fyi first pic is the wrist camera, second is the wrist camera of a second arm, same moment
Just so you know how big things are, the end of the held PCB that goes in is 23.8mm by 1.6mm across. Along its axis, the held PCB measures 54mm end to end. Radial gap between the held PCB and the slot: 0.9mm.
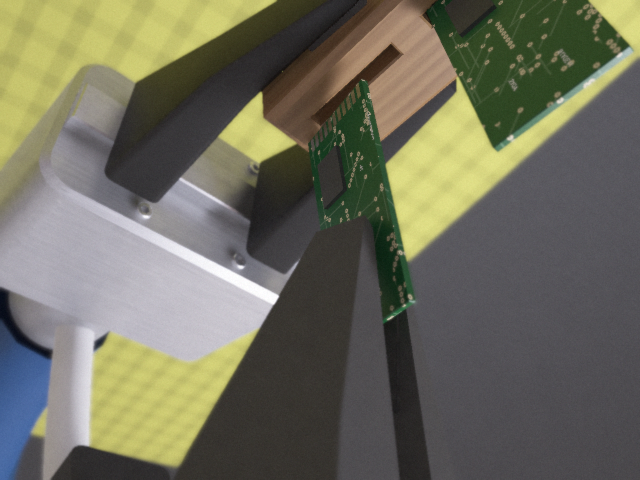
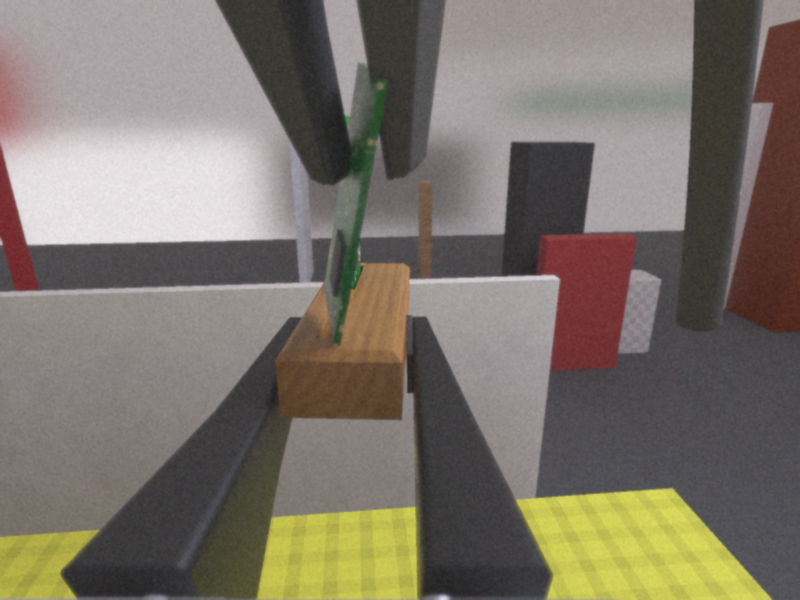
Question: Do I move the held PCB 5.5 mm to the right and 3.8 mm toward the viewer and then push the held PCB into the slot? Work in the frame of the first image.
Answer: No. Tilt the held PCB's tail end 16° toward the viewer, pivoting on its tip. Roll it 16° clockwise, as seen from its tail end. Then make that move, and guide it straight in.
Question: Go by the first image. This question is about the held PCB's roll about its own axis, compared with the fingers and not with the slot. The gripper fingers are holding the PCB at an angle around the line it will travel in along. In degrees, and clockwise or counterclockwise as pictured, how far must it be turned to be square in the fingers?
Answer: 31 degrees, clockwise
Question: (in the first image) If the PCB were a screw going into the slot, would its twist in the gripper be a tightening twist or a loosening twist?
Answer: It would be a loosening twist of 31 degrees.
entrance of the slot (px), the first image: [354, 87]
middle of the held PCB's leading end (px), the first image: [335, 113]
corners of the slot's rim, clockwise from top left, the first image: [310, 119], [391, 44], [401, 54], [320, 126]
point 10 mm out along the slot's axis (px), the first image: [360, 111]
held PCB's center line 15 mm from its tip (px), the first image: [345, 165]
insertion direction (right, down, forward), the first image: [-0.09, -0.70, 0.71]
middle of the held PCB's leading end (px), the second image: [331, 315]
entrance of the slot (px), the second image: [335, 316]
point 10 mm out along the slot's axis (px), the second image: [333, 278]
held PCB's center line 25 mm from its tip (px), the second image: [347, 217]
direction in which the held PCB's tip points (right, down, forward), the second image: [-0.21, 0.85, 0.49]
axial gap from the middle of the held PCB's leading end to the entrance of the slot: 2.7 mm
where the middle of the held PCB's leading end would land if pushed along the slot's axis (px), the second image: [332, 326]
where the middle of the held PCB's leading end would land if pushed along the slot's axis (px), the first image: [334, 107]
